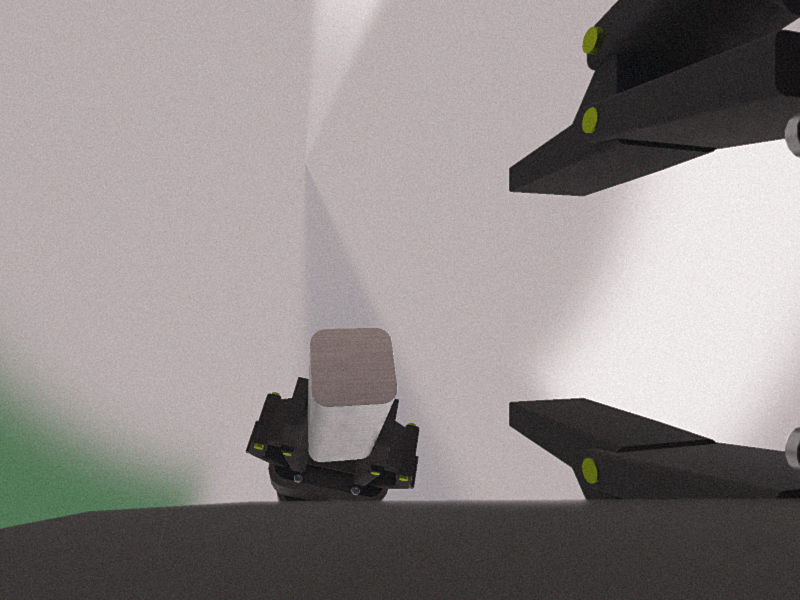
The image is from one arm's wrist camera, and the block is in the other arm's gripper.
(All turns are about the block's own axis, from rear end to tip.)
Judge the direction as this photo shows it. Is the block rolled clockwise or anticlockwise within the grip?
anticlockwise
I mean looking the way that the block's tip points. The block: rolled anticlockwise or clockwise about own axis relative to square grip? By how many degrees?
clockwise, 17°
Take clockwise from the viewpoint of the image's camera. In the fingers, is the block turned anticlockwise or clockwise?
anticlockwise
